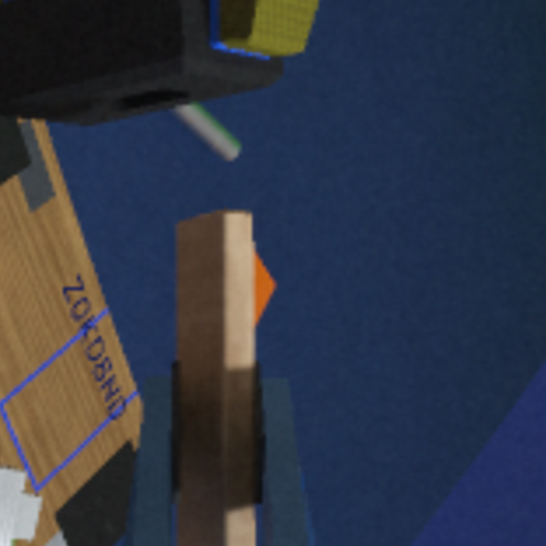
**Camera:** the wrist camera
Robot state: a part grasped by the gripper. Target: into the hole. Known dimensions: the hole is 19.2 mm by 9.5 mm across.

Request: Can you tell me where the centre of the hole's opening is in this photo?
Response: x=137, y=101
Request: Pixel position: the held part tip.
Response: x=214, y=216
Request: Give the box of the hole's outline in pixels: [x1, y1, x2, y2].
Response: [78, 88, 198, 112]
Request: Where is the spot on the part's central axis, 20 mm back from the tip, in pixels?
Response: x=213, y=343
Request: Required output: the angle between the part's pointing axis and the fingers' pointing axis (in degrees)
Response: 47.8
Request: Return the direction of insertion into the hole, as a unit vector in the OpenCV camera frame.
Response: [-0.09, -0.96, 0.28]
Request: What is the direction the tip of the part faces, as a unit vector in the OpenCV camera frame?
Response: [-0.01, -0.93, 0.36]
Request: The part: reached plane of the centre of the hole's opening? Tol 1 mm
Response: No
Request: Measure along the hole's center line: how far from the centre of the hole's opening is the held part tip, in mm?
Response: 21.2 mm
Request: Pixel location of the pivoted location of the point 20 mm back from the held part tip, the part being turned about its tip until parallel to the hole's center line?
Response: x=224, y=343
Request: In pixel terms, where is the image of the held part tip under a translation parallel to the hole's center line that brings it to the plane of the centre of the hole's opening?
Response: x=204, y=83
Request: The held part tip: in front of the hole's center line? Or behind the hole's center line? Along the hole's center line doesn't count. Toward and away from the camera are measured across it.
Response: In front
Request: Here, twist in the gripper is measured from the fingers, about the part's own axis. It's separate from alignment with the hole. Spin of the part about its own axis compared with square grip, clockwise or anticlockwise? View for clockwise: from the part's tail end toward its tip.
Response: Clockwise
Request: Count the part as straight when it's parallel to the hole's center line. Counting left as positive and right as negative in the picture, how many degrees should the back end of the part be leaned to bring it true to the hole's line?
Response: -4.7°
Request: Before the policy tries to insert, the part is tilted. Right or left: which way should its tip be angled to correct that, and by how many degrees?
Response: Left, 4.7 degrees
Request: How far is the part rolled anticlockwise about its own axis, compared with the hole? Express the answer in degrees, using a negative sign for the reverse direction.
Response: 19.8
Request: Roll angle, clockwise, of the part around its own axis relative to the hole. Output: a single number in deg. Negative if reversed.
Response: -19.8
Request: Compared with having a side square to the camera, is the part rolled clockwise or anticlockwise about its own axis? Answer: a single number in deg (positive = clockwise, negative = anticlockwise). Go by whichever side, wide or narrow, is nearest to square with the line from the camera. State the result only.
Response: 30.2
